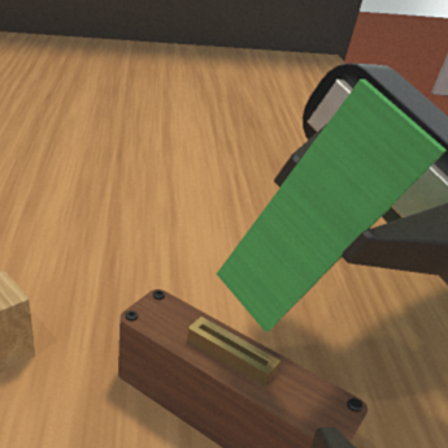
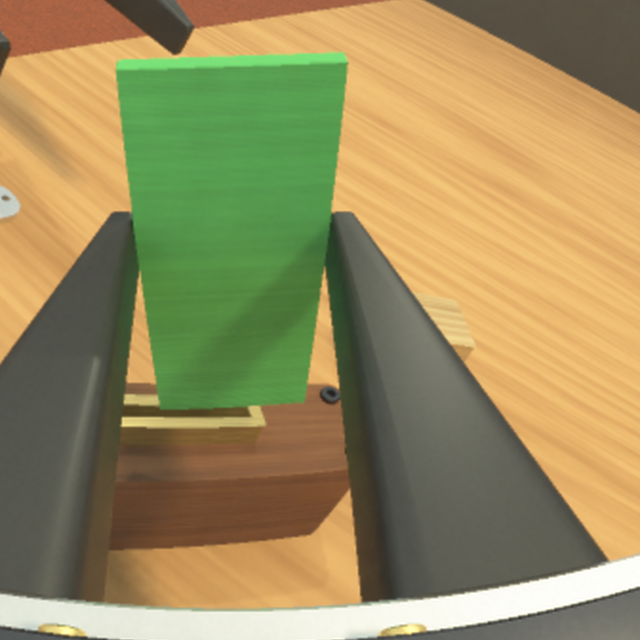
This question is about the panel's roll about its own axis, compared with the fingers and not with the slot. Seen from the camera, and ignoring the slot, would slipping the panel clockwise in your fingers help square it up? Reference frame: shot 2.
Yes

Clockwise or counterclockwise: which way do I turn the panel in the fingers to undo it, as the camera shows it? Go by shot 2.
clockwise

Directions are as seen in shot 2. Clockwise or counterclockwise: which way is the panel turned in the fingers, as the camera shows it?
counterclockwise

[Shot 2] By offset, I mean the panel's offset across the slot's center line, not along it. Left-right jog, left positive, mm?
8.7 mm

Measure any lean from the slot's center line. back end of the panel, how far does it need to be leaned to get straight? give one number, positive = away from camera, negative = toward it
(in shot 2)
+15°

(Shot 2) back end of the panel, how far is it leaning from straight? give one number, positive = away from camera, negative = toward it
-15°

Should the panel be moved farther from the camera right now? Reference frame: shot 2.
Yes

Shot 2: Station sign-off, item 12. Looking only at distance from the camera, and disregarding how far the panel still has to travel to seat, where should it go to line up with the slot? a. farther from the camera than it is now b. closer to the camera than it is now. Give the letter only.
a

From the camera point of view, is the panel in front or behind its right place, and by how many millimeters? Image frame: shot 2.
In front, 5.3 mm

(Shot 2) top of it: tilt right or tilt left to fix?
right

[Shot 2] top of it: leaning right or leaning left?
left

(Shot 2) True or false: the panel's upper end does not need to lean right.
false

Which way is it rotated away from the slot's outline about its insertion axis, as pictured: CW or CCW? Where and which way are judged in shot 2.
CW

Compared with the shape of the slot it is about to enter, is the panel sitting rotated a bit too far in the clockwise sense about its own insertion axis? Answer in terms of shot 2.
Yes

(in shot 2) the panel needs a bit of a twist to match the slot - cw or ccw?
ccw
